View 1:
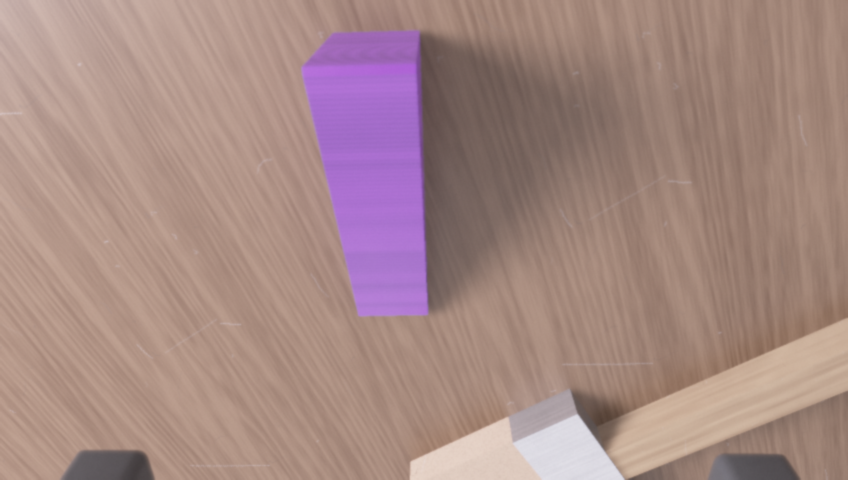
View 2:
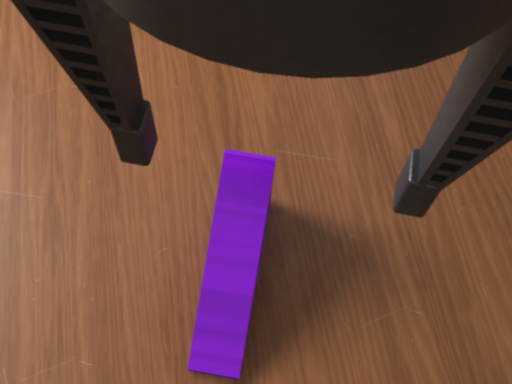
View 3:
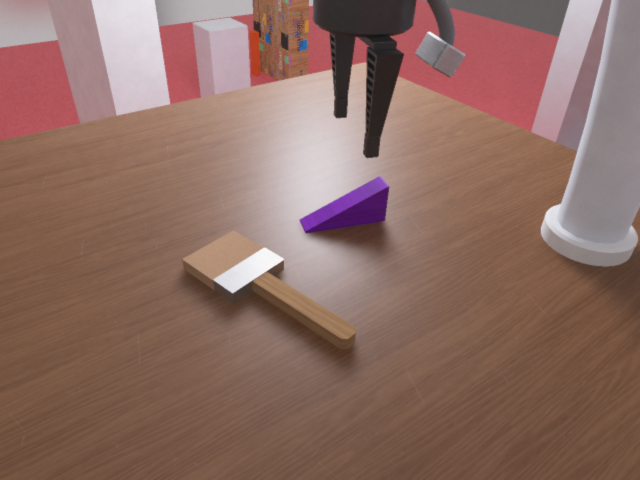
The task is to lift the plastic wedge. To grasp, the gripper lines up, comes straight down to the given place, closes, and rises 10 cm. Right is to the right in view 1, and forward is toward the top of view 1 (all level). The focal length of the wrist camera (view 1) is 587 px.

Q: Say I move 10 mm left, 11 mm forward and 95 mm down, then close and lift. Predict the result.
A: It's held firmly, and lifts cleanly.
